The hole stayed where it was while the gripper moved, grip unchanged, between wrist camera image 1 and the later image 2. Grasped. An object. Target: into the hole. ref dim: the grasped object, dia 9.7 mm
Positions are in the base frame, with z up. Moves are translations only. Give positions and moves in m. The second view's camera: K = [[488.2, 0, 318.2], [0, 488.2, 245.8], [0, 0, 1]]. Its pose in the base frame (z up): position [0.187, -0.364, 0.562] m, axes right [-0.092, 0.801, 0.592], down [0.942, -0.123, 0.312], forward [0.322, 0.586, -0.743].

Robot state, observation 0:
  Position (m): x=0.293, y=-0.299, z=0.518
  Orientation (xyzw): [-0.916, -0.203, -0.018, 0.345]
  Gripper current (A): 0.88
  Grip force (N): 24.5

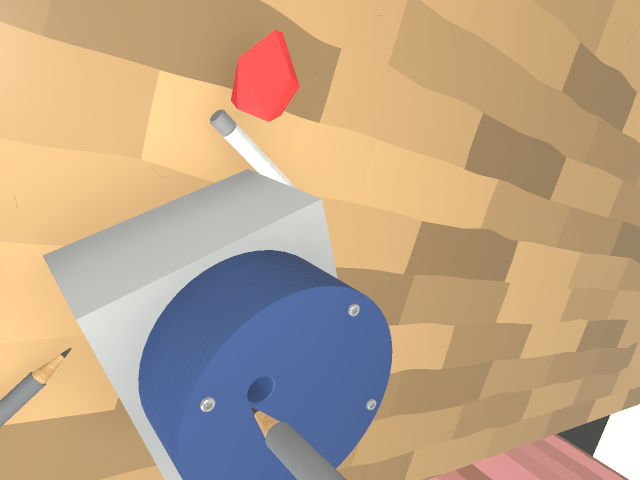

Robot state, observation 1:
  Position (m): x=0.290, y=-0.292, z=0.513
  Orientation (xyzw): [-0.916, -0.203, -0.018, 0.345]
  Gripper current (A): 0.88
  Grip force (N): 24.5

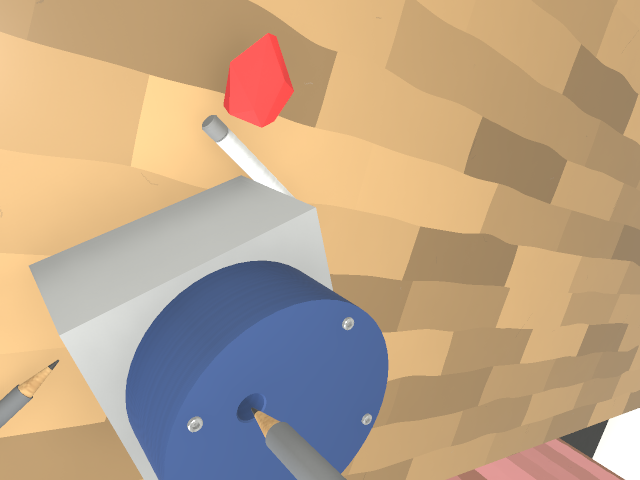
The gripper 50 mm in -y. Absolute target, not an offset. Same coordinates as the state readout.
x=0.290, y=-0.342, z=0.513
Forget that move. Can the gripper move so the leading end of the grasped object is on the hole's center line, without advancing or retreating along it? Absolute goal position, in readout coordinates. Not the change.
x=0.290, y=-0.292, z=0.513
